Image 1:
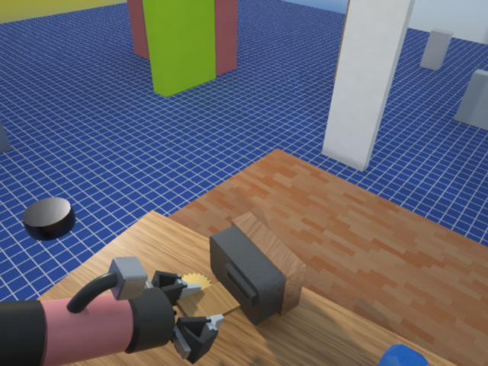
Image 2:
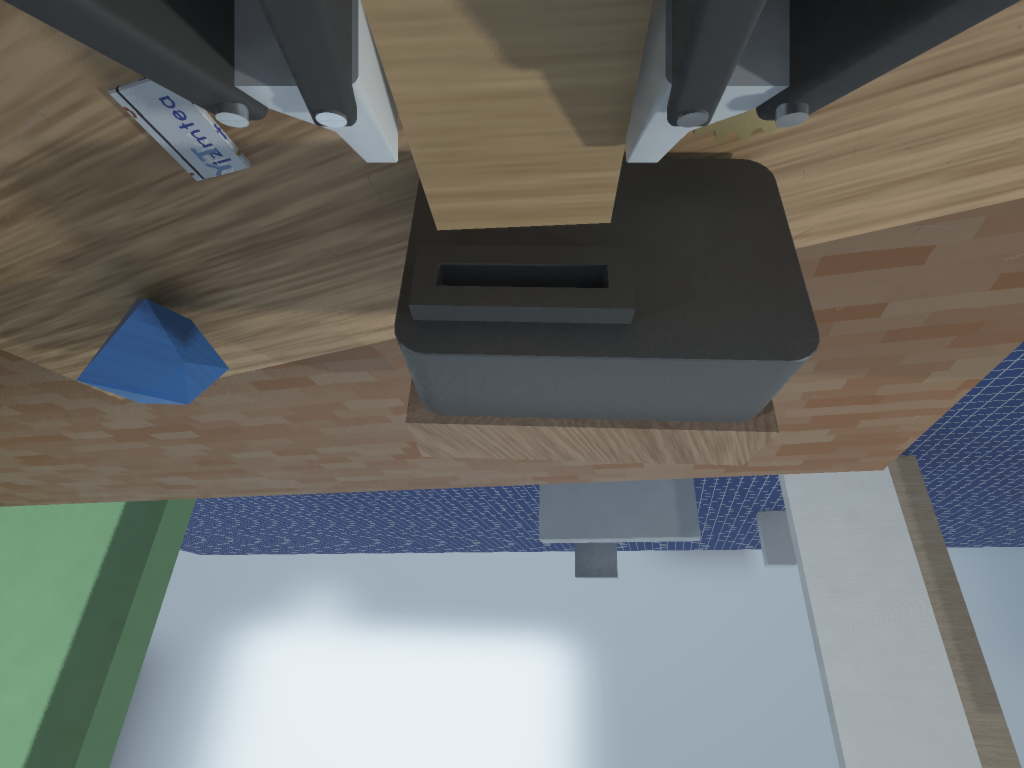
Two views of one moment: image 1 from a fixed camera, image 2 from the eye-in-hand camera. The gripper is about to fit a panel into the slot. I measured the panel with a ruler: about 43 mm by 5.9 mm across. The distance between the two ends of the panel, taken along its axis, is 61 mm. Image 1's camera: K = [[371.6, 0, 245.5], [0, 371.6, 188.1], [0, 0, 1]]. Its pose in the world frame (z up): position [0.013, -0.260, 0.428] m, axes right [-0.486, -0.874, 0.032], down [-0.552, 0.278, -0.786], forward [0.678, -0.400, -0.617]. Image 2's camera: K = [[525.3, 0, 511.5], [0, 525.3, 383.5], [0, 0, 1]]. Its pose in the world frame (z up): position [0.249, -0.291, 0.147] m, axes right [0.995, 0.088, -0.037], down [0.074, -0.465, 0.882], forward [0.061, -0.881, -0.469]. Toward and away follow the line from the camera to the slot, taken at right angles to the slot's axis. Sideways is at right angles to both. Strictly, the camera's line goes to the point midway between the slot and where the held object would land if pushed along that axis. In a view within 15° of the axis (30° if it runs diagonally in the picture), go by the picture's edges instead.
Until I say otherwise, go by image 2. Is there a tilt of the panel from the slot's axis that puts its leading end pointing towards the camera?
No
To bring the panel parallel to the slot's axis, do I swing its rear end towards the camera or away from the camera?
Away
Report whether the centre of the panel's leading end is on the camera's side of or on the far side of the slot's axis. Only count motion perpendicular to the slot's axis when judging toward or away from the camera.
Far side
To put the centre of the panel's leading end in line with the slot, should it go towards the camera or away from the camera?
Towards
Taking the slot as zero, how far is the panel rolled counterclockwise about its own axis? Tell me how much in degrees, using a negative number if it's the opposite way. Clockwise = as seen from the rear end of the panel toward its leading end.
2.2
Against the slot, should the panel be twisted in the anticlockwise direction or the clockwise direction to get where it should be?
clockwise
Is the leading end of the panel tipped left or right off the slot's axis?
Right
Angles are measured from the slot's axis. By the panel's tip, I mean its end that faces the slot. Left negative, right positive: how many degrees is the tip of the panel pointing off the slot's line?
2.2°
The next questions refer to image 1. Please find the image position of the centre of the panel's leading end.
(229, 294)
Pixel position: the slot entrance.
(237, 285)
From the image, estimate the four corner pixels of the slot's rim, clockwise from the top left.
(227, 271), (248, 296), (248, 300), (227, 275)
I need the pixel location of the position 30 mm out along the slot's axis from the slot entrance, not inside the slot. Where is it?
(216, 297)
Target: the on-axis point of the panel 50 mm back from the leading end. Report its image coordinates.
(193, 311)
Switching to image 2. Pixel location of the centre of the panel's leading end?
(522, 217)
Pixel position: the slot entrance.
(522, 275)
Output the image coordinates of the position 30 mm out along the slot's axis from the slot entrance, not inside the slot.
(521, 183)
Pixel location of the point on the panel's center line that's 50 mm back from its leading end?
(509, 25)
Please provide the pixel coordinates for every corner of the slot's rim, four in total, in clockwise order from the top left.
(438, 262), (607, 265), (608, 288), (435, 285)
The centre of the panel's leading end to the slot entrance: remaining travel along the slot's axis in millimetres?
11.9 mm
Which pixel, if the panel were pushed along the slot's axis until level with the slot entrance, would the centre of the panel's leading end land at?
(523, 250)
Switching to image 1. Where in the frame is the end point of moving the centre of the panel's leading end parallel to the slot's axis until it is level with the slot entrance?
(237, 290)
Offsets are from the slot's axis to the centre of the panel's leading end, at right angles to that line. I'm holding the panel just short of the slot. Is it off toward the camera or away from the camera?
It's off away from the camera.
